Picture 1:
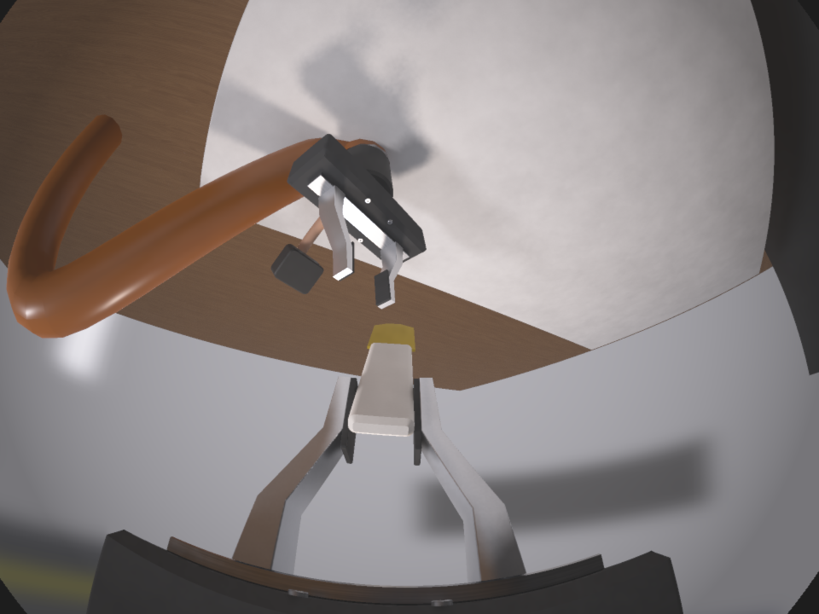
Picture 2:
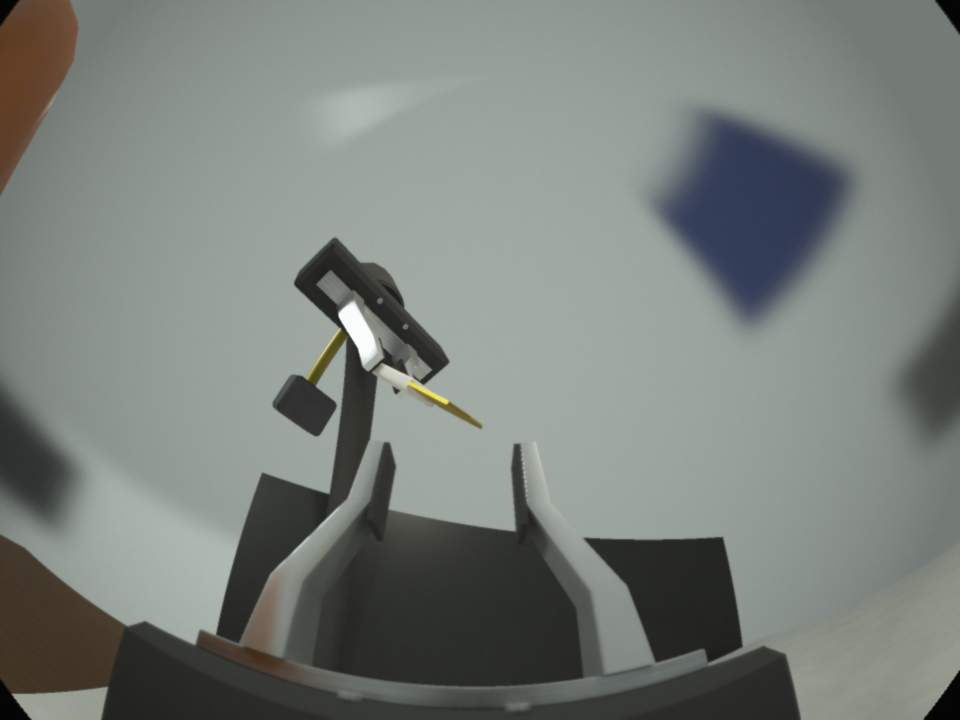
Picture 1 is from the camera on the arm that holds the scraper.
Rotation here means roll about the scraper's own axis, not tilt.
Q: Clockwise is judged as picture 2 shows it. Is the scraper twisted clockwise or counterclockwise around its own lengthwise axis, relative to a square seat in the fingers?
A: counterclockwise
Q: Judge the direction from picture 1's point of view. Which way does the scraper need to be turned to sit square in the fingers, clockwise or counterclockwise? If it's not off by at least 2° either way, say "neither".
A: counterclockwise
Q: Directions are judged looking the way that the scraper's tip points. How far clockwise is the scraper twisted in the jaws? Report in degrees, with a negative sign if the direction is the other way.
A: 4
